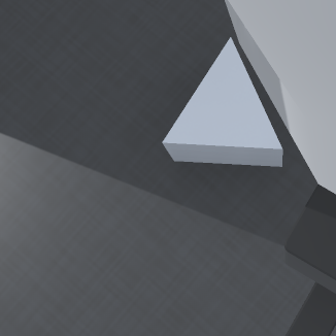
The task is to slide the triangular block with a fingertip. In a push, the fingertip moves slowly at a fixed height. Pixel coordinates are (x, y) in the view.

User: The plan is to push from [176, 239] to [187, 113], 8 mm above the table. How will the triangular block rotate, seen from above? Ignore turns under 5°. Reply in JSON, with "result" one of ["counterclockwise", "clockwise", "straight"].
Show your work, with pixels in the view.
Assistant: In the view, it goes mostly up.
The center of mass is at [228, 119]. Projected to the push's height, it's at [229, 124].
The push's line passes left of the center of mass.
Pushing up, left of the center of mass, turns it clockwise.
Answer: {"result": "clockwise"}
